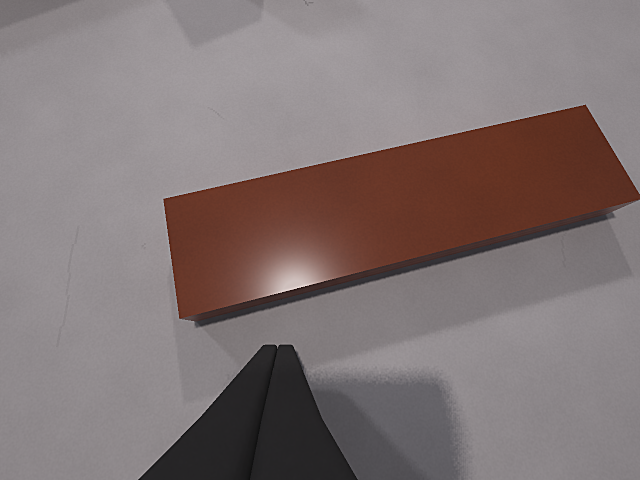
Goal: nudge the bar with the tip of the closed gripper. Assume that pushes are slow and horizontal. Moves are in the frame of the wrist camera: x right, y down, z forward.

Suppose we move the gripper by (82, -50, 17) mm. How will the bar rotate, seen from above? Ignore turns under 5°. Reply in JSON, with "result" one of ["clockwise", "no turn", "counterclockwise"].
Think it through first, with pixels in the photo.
The push goes from (278, 358) to (521, 197).
In the photo, it goes mostly right.
The center of mass is at (401, 207).
The push's line passes below the center of mass.
Pushing right, below the center of mass, turns it counterclockwise.
Answer: {"result": "counterclockwise"}

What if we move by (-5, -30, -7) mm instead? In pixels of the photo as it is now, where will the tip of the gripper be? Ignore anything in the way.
(256, 260)

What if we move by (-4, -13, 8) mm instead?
(270, 309)

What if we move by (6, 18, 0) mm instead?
(297, 418)
